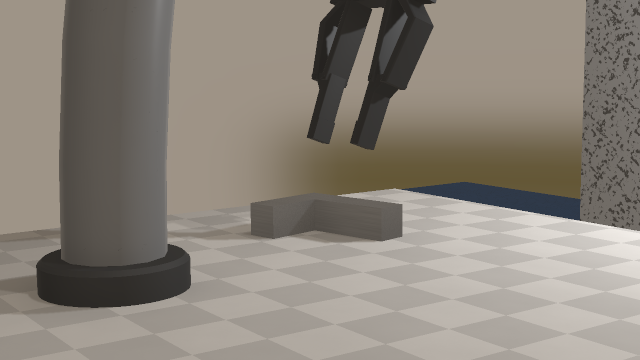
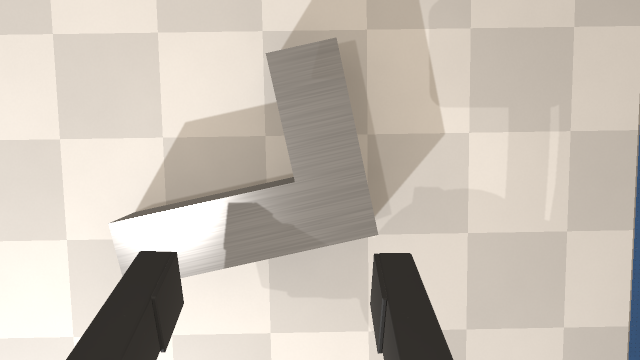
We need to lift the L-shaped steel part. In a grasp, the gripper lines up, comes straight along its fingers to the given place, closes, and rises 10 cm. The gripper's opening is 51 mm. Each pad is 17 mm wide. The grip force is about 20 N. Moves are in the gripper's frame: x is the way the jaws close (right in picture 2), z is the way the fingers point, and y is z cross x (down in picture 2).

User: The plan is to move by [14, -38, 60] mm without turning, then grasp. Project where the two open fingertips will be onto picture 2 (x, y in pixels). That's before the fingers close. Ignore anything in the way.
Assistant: [253, 83] and [400, 84]

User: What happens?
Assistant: It slips out of the fingers as they lift.

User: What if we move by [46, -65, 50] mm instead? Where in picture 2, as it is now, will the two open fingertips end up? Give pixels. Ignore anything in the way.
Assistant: [351, 3] and [518, 5]
